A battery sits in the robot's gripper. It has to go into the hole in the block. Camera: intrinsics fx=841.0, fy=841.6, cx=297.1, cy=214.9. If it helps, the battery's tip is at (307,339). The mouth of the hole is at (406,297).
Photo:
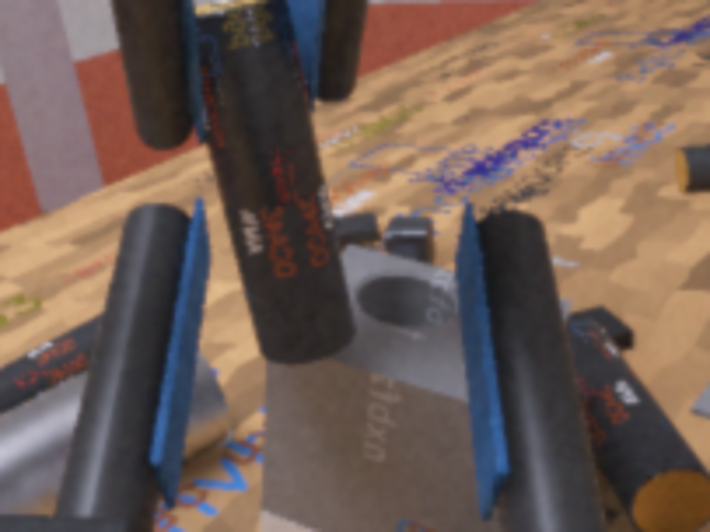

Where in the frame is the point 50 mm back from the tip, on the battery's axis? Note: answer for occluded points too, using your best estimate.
(254,108)
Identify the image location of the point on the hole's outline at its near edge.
(405,324)
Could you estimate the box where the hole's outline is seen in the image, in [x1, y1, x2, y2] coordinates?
[356, 272, 455, 325]
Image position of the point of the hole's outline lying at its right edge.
(455,302)
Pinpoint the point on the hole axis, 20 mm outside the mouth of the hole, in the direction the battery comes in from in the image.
(414,222)
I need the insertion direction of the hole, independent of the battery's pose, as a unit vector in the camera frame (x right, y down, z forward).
[-0.04, 0.89, 0.45]
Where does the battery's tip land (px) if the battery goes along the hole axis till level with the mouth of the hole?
(306,357)
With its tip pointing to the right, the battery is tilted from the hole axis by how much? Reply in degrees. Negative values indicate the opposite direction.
15.1
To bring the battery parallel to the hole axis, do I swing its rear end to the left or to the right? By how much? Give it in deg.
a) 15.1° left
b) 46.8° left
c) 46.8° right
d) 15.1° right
d
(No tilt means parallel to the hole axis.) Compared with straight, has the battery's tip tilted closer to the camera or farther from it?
Closer to the camera.
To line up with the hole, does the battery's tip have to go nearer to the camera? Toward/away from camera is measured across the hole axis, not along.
No
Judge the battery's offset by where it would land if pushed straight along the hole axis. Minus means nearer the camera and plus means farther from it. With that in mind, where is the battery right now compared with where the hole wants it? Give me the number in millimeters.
-28 mm
